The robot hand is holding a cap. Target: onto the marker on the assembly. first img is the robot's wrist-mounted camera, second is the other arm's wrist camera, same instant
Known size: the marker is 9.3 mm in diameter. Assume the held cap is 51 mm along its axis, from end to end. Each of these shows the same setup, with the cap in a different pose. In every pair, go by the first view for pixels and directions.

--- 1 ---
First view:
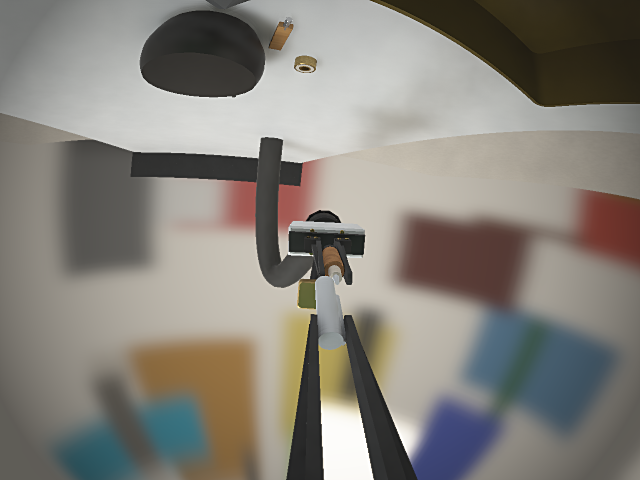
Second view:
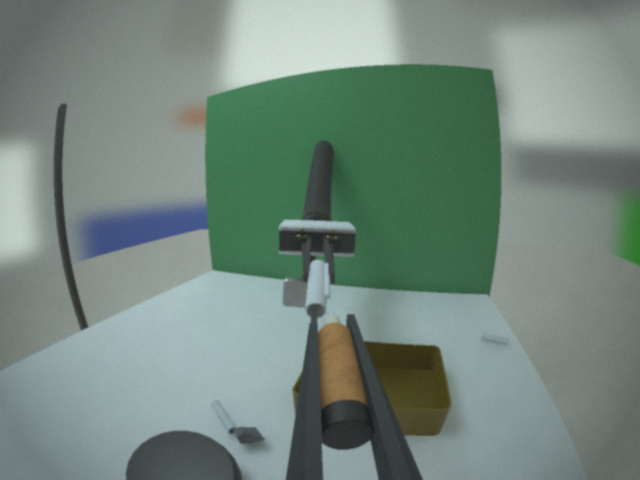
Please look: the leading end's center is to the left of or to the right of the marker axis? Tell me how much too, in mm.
left, 8.1 mm
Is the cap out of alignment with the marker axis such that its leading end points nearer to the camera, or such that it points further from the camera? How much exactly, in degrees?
nearer, 12°
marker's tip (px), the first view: [337, 282]
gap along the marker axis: 1.3 mm

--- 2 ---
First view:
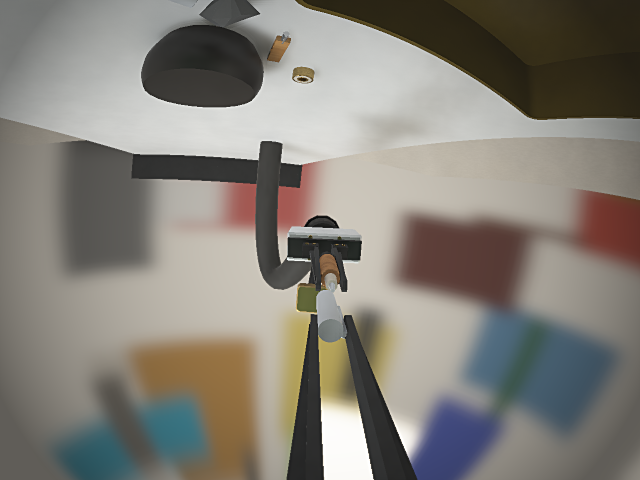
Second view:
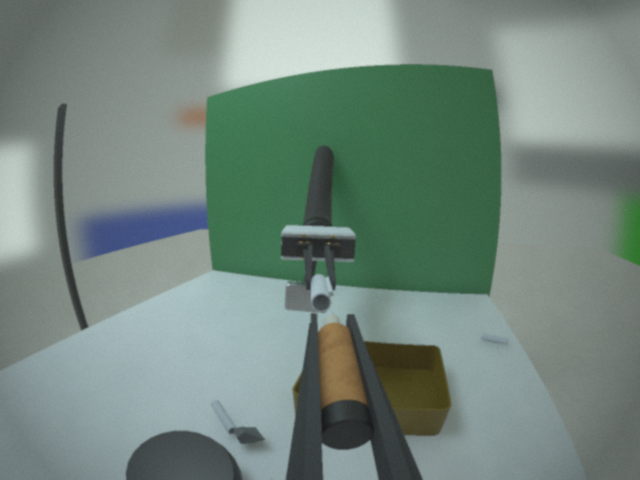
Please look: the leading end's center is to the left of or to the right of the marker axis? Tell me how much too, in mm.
left, 5.5 mm
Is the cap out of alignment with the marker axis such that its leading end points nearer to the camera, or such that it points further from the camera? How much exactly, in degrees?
further, 6°
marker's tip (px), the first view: [332, 290]
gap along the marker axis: 8.2 mm
